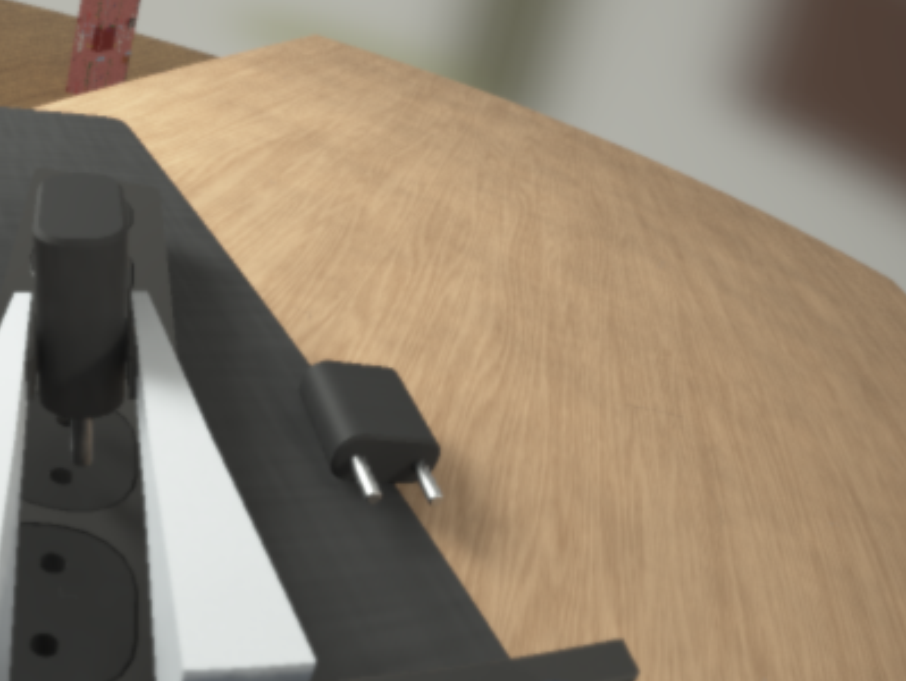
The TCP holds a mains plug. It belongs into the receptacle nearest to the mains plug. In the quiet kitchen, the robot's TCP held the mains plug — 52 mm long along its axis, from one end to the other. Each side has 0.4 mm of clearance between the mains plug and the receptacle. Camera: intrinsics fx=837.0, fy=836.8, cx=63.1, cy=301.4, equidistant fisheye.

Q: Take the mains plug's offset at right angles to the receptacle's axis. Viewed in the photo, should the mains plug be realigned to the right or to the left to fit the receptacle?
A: Left
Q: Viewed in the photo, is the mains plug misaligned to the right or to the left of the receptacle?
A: Right
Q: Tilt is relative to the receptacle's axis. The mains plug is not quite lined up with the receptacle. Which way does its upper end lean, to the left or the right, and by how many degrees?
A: To the left, 10°
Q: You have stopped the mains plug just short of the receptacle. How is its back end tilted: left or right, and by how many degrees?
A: Left, 10°
